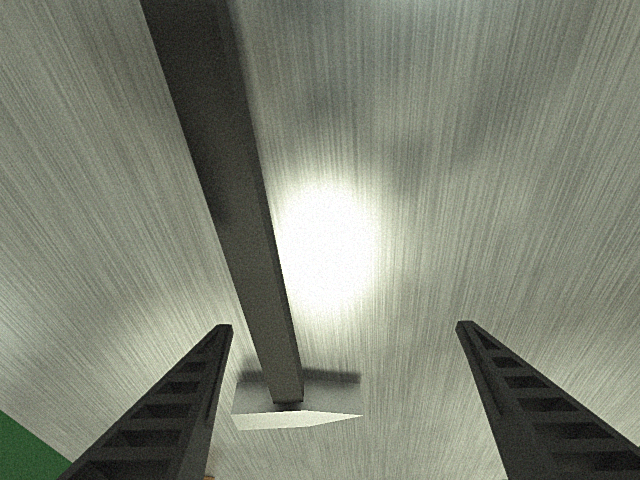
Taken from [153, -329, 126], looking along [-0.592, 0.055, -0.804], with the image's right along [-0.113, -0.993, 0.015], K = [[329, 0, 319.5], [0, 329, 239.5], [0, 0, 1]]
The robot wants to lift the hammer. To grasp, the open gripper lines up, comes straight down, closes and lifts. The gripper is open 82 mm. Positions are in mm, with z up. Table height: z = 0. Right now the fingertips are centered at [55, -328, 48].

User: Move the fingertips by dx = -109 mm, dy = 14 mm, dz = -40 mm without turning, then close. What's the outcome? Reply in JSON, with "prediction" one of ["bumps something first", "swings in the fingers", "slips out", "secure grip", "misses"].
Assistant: {"prediction": "secure grip"}

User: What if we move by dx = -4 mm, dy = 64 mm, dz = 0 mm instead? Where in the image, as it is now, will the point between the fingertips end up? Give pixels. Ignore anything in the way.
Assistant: [180, 348]

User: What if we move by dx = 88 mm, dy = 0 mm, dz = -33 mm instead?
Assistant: [315, 41]

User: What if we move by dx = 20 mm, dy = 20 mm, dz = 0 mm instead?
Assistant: [282, 293]
